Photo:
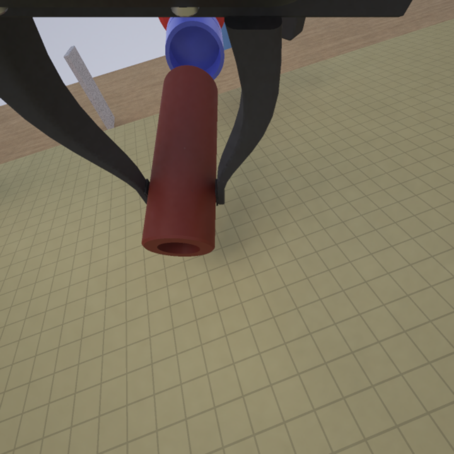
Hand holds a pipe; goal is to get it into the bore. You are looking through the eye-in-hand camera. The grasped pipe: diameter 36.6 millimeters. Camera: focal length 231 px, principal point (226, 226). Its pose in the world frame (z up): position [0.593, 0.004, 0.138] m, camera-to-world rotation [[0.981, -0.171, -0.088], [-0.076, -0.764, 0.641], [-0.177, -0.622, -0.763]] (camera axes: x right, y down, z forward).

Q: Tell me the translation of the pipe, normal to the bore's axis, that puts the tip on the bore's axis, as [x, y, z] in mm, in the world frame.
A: [4.2, -0.7, 2.1]

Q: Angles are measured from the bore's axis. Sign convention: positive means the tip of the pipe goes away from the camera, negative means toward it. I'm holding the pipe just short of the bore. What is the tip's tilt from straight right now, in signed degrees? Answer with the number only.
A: -5.3

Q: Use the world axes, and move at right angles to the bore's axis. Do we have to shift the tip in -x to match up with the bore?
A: no

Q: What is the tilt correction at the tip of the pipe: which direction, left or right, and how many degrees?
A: Left, 3.8°

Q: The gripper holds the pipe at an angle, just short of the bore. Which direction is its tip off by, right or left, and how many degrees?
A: Right, 3.8 degrees

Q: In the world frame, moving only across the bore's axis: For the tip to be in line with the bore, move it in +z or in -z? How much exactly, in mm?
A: +z, 2.1 mm

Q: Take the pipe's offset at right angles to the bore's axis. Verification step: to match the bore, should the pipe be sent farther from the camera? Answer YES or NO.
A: NO

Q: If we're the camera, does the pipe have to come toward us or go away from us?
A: toward us

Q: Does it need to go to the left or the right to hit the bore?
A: right

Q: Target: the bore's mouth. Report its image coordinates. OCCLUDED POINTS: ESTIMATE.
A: (195, 57)

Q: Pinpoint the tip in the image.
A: (191, 92)

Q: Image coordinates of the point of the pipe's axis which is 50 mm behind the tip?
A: (186, 152)

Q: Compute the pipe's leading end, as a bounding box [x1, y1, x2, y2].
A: [163, 65, 217, 114]

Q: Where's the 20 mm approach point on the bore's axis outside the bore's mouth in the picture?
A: (195, 73)

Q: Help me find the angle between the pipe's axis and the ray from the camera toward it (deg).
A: 39.5 deg

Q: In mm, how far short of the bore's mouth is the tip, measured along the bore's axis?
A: 35.9 mm
